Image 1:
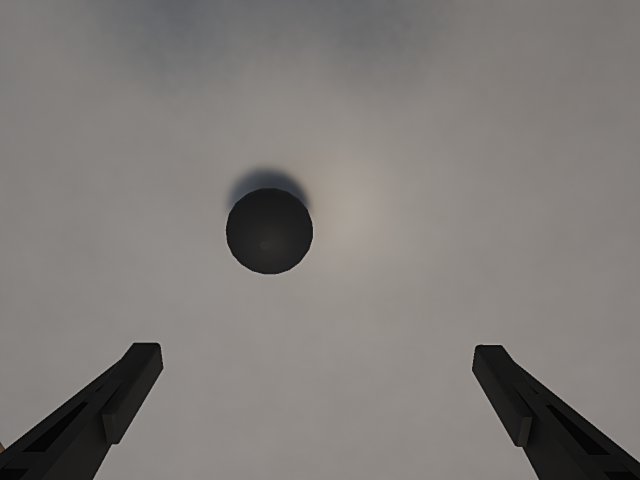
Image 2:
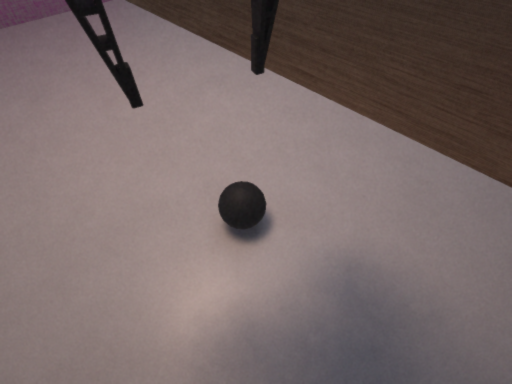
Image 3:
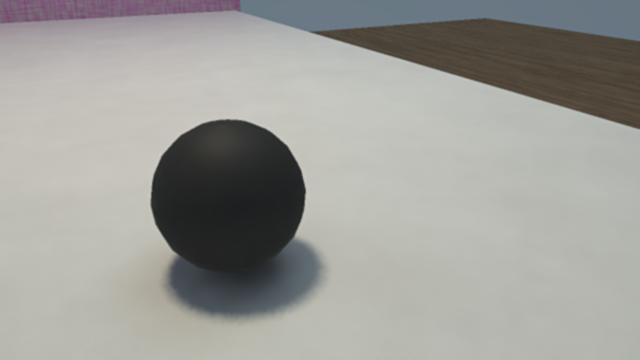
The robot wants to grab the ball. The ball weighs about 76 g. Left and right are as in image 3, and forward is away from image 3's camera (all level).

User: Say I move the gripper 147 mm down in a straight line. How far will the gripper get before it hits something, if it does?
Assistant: All the way
